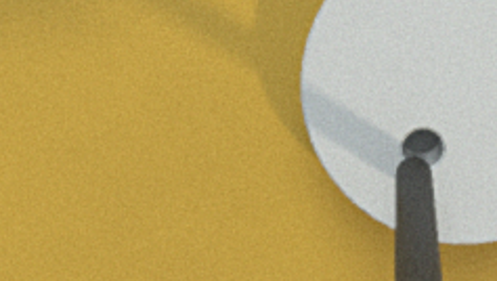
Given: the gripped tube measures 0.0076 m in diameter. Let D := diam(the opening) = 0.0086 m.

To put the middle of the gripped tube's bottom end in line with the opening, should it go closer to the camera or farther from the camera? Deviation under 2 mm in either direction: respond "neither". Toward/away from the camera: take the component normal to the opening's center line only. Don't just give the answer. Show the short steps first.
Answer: Tip at x=413, y=173, opening at x=422, y=149
Gap along the axis ≈ 1.9 mm
Pushed straight in, it lands at x=413, y=171
Its miss has a component of 20.5 px farther from the camera
Scale that way ≈ 4.57 px/mm
Offset = 20.5 / 4.57 = 4.5 mm
Answer: closer
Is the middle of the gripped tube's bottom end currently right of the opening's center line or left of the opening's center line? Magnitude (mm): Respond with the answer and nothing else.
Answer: left, 2.5 mm
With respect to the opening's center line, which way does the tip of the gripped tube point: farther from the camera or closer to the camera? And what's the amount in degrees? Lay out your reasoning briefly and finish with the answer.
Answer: If it were straight, the gripped tube would be seen about 17° from end-on
It's seen about 19° from end-on
Its rear end leans 19 - 17 = 2° farther from the camera, so its tip points closer to the camera
Answer: closer, 2°
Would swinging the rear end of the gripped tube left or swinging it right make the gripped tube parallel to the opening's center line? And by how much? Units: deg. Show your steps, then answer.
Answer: Tip at x=413, y=173
30 mm back along its center line: x=416, y=228
If it were straight, that would be at x=418, y=221
The difference has a component of 3.4 px left
At about 5.64 px/mm, that's 3.4 / 5.64 = 0.6 mm
Its rear end leans asin(0.6 / 30) = 1° that way, so its tip points right
Answer: right, 1°
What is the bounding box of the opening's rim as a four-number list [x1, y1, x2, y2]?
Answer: [402, 129, 443, 169]
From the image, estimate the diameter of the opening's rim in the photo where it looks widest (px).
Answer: 41 px
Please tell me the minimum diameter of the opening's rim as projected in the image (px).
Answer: 39 px
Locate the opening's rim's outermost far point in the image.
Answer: x=425, y=169
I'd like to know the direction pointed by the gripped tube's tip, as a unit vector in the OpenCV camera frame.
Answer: [-0.02, -0.42, 0.91]
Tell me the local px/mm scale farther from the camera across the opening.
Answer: 4.6
